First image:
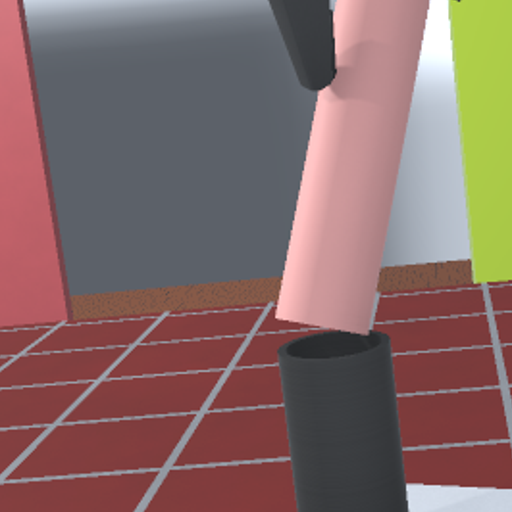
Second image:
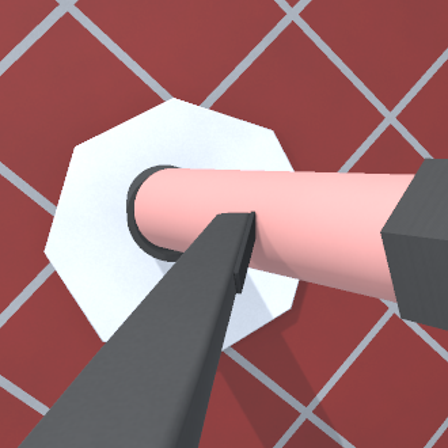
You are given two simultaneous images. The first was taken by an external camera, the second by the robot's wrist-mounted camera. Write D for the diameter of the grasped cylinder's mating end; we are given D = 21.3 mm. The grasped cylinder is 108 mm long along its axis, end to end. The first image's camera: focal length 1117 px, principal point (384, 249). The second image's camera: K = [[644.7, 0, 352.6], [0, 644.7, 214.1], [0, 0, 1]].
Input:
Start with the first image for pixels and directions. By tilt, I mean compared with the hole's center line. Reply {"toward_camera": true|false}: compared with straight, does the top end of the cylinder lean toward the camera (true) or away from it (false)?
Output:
{"toward_camera": false}

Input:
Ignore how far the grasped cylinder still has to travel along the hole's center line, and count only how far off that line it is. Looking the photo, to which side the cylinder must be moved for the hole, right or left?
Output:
Right

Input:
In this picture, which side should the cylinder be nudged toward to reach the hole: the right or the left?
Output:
It should be nudged toward the right.

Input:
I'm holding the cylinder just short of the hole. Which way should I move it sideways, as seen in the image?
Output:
Right.

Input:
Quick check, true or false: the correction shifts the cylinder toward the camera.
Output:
True

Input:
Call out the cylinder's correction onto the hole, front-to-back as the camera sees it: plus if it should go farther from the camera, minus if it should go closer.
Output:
-1.3 mm

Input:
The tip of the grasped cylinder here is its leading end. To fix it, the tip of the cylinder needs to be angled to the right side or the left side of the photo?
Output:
It needs to be angled to the right side.

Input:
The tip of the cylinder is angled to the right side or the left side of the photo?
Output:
It is angled to the left side.

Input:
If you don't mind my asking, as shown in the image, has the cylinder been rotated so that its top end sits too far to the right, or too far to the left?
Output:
Its top end sits 17° too far to the right.
